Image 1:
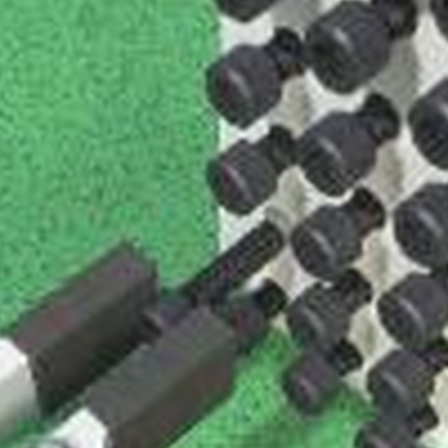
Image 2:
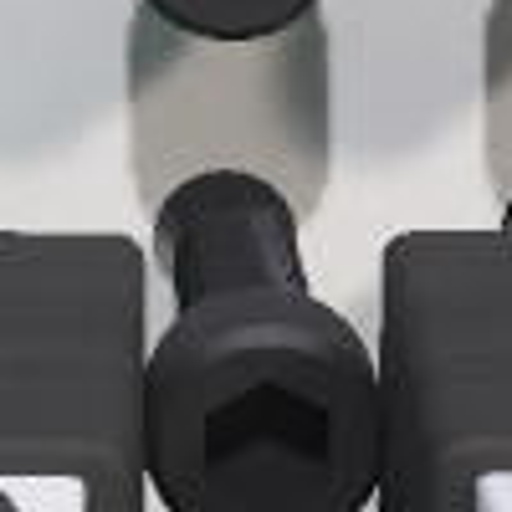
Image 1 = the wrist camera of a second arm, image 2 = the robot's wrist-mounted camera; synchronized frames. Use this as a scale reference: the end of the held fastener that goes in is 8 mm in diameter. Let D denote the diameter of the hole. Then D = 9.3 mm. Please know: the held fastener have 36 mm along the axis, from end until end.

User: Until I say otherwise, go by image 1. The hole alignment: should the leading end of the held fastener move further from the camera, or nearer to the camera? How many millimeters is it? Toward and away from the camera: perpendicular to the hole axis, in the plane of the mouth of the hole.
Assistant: 0.0 mm
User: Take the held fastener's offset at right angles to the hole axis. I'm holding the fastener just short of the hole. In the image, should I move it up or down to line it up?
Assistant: up
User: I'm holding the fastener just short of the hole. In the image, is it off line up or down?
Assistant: down
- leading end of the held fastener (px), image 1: [274, 234]
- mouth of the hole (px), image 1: [280, 225]
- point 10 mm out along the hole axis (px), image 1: [247, 252]
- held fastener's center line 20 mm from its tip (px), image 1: [208, 288]
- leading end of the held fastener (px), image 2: [235, 255]
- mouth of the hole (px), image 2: [225, 239]
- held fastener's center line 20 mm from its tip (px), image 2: [251, 350]
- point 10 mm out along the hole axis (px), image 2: [229, 283]
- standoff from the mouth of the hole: 2.4 mm
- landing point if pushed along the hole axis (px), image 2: [234, 245]
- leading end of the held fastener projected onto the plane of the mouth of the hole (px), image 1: [281, 228]
